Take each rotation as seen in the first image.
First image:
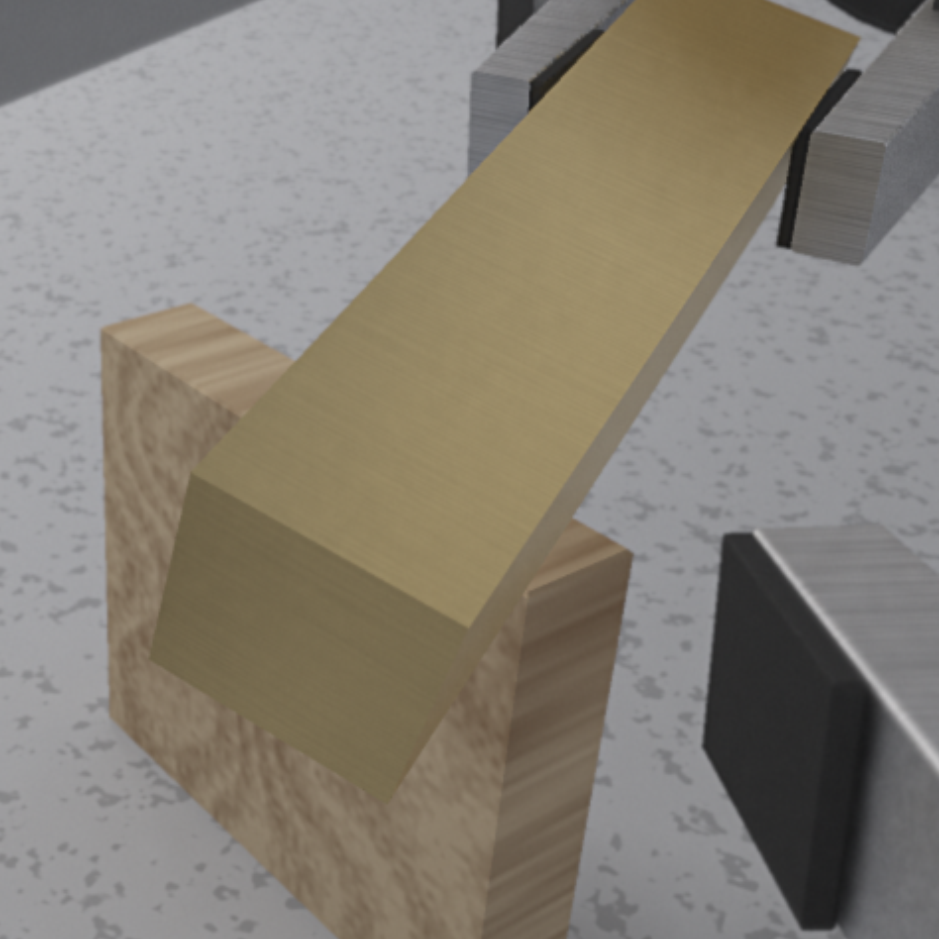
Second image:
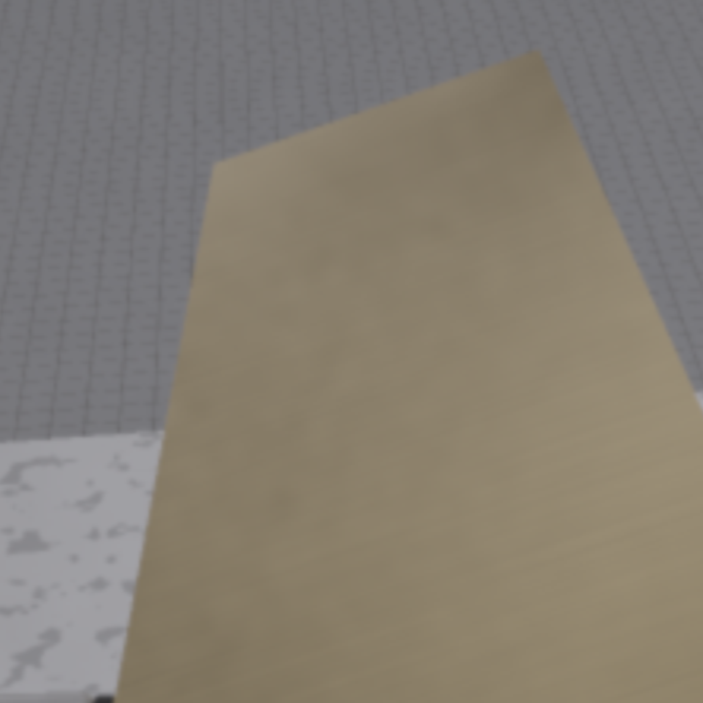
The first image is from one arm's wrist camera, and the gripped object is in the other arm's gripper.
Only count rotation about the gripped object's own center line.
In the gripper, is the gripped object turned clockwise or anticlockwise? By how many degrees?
16.1 deg clockwise
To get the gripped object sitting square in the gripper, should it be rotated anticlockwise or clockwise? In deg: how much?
16.1 deg anticlockwise
